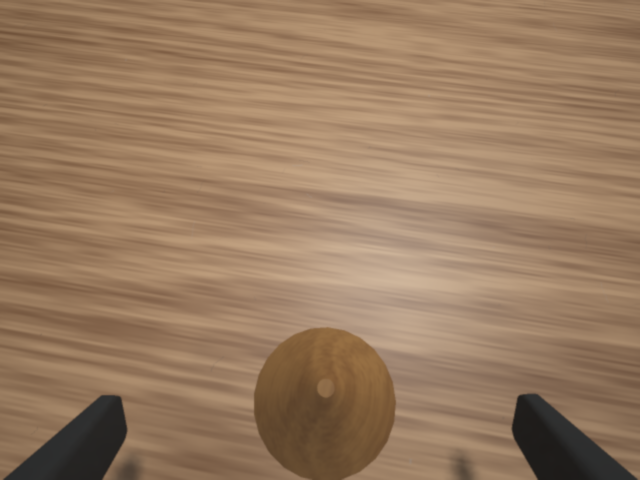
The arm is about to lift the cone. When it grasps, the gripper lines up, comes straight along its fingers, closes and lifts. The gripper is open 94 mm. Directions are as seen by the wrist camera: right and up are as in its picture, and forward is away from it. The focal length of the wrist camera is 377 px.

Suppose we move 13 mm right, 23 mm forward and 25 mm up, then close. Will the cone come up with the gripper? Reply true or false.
false
